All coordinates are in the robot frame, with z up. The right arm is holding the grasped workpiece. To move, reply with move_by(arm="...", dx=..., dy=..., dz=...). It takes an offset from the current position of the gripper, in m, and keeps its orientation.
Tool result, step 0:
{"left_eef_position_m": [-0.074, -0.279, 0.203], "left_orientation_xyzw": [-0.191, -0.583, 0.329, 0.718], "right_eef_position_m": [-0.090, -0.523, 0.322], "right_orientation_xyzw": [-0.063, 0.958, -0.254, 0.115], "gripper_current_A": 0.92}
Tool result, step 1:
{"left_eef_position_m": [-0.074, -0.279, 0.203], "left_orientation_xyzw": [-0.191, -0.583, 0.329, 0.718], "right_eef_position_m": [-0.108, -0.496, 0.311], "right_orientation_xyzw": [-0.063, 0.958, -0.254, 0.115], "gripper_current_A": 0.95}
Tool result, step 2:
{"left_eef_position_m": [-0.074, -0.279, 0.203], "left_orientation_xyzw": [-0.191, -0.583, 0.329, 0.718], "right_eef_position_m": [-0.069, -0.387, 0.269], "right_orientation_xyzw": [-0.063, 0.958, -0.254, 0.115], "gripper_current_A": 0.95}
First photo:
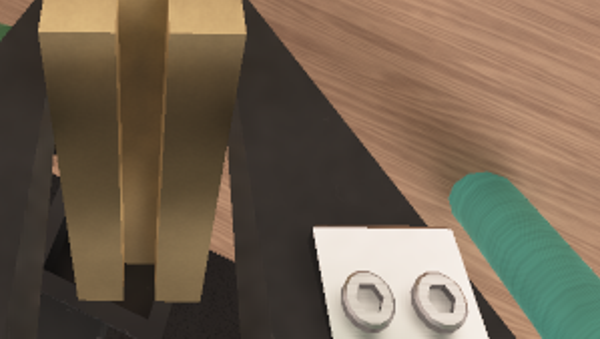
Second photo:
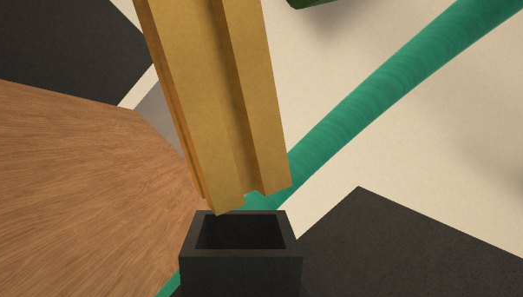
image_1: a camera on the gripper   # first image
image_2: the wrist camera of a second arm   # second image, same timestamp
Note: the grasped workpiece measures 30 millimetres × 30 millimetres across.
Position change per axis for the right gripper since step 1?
[0.039, 0.109, -0.042]
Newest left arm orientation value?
[-0.191, -0.583, 0.329, 0.718]
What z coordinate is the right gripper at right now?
0.269
